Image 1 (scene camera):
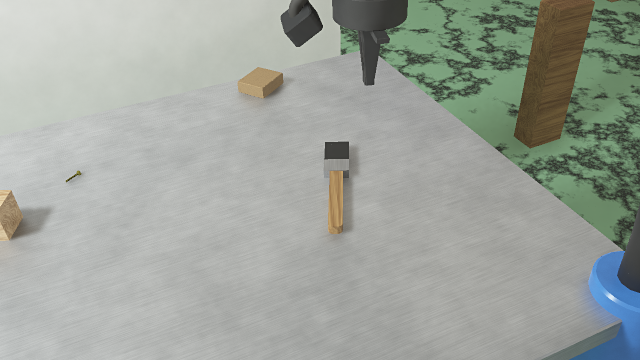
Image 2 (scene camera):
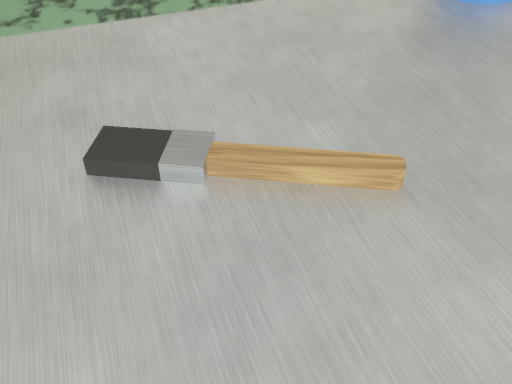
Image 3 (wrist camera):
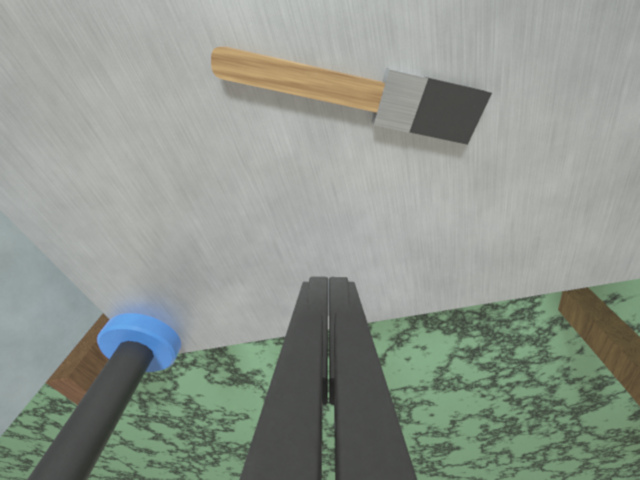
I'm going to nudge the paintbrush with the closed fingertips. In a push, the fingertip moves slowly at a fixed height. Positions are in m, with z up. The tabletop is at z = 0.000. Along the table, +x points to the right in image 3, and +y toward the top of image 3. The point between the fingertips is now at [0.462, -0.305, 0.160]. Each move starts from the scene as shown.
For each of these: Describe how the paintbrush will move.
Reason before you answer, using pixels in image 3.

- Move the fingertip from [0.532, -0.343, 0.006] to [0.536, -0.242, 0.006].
Center of mass: [369, 94]
Path: [412, 192] to [448, 46]
Looking along the push, its line passes 0.045 m right of the center of mass.
Pushing on the right turns it counterclockwise.
Answer: It slides, and turns counterclockwise by about 30° (seen from above).

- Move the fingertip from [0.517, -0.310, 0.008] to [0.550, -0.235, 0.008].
Center of mass: [369, 94]
Path: [401, 153] to [474, 32]
Looking along the push, its line passes 0.041 m right of the center of mass.
Pushing on the right turns it counterclockwise.
Answer: It slides, and turns counterclockwise by about 35° (seen from above).

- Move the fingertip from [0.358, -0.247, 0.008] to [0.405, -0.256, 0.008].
Center of mass: [369, 94]
Path: [169, 55] to [244, 72]
Looking along the push, its line passes 0.003 m right of the center of mass.
That leaves almost no lever to turn it.
Answer: It slides along with almost no turn.

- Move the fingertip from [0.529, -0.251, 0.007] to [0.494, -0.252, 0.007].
Center of mass: [369, 94]
Path: [434, 64] to [378, 65]
Looking along the push, its line passes 0.018 m right of the center of mass.
The fingertip meets that side 78° from head-on, so it slides along it, and the force ends up near the center of mass.
Answer: It slides along with almost no turn.

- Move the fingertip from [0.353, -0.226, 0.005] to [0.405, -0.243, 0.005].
Center of mass: [369, 94]
Path: [153, 15] to [242, 48]
The line of the push goes through the center of mass.
That leaves almost no lever to turn it.
Answer: It slides along with almost no turn.
